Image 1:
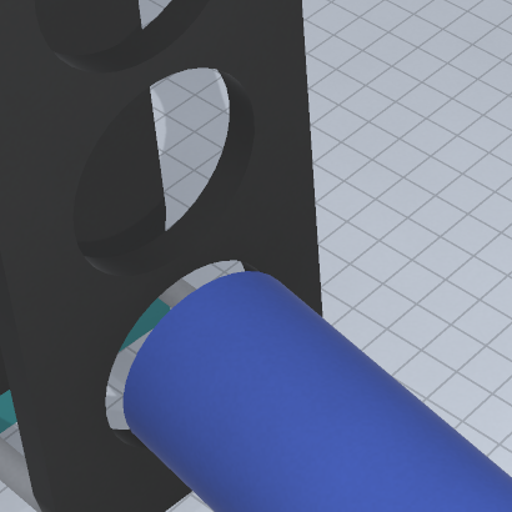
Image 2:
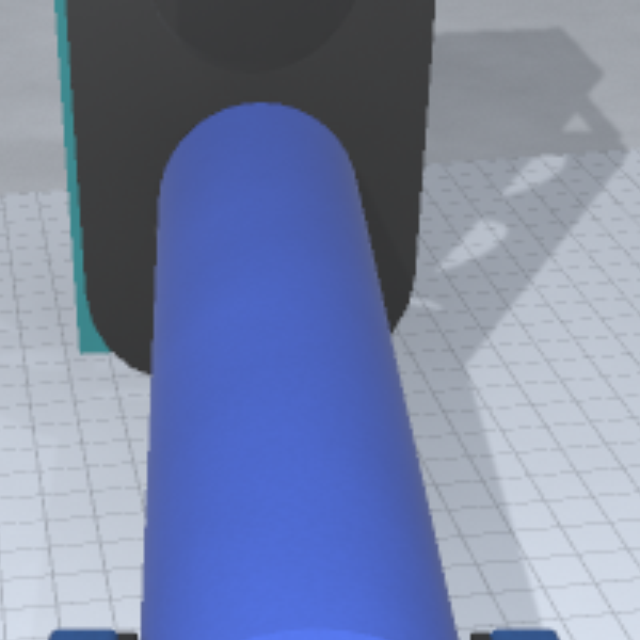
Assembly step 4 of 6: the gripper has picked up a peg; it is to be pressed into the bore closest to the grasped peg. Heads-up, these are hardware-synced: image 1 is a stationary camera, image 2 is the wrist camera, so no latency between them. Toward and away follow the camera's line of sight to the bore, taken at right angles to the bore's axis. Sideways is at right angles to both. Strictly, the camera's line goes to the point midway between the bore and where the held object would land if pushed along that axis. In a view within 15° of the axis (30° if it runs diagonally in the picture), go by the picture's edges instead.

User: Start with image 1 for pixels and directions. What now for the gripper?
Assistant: Tilt the peg's tail end 4.2 degrees up in the image and 2.1 degrees away from the camera, pivoting on its tip. Move the peg 1.1 mm down in the image and 1.7 mm away from the camera. Then guide it straight in.
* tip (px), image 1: (209, 359)
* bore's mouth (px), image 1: (190, 355)
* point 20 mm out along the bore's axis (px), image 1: (283, 424)
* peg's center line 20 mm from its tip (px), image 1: (295, 437)
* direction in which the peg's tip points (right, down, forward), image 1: [-0.69, -0.50, 0.53]
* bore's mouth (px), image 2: (254, 208)
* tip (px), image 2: (258, 205)
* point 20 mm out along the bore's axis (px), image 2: (269, 259)
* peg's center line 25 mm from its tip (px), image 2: (264, 272)
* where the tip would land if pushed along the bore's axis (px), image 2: (255, 195)
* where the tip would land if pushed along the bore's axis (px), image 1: (190, 345)

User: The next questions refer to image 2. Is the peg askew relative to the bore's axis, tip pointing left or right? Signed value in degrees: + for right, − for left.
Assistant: +4.5

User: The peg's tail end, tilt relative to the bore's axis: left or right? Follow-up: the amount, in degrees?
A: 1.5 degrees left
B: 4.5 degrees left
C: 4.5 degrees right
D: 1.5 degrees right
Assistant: B
